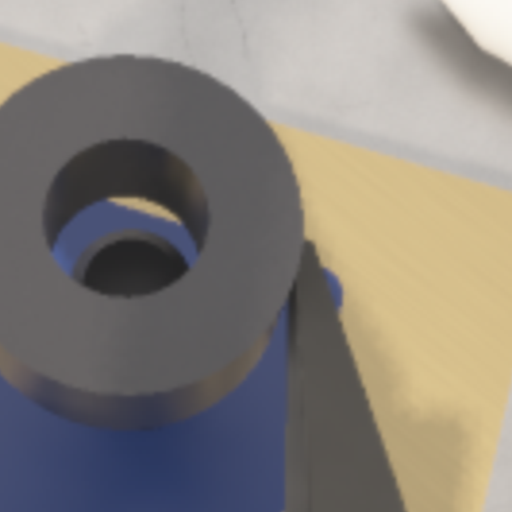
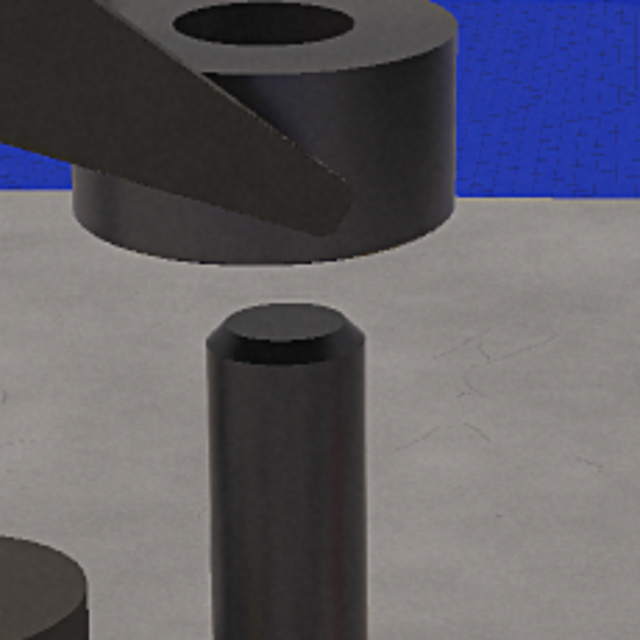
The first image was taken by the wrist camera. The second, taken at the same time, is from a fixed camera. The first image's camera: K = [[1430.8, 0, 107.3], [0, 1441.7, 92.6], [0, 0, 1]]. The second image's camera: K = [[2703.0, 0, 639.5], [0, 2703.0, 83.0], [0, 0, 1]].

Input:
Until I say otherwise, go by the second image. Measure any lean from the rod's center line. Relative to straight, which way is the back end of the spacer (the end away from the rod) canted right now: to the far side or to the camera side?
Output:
Camera side
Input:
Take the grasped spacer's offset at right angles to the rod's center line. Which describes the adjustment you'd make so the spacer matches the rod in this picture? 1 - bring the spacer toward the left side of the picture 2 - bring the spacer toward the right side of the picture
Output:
2
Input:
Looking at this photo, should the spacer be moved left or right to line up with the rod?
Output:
It should be moved right.
